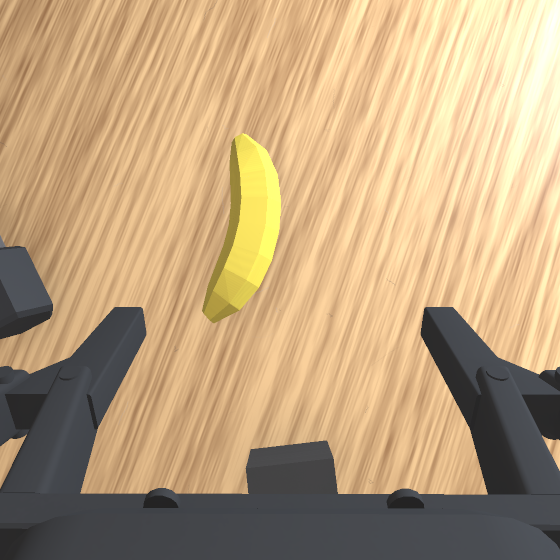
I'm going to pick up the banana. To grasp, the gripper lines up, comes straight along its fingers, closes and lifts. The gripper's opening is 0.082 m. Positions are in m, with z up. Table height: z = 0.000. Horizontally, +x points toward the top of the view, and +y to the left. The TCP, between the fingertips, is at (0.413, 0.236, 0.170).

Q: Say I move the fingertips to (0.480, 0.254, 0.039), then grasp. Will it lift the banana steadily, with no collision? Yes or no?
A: No

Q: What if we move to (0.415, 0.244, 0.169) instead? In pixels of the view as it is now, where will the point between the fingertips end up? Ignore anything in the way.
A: (257, 315)

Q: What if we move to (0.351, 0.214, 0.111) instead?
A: (338, 473)
